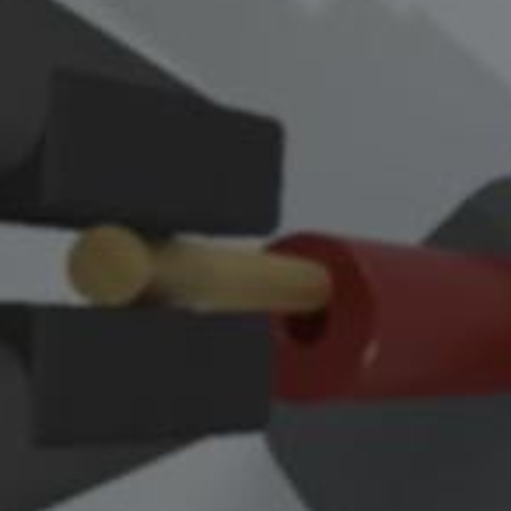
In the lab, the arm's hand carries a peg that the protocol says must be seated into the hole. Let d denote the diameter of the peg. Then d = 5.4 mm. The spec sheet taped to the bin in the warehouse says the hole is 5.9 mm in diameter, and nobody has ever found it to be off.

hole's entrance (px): (301, 317)
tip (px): (305, 285)
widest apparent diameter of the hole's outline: 54 px
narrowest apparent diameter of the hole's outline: 47 px
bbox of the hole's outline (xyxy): [277, 290, 324, 344]
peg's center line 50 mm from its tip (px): (152, 270)
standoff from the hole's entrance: 3.9 mm
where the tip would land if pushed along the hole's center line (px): (326, 287)
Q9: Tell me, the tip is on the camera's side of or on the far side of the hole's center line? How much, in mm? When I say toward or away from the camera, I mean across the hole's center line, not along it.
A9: camera's side, 2.9 mm
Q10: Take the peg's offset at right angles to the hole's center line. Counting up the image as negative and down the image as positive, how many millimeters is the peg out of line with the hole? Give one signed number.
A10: -3.5 mm
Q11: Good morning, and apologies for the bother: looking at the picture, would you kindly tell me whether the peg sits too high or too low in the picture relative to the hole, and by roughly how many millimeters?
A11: Too high, by 3.5 mm
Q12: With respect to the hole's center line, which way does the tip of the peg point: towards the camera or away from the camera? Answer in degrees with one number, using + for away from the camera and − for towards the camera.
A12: 22
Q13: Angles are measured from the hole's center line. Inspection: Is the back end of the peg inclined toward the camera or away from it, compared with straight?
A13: The back end is inclined 22° toward the camera.
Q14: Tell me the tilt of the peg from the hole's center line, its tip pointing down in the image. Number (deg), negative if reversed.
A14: 0
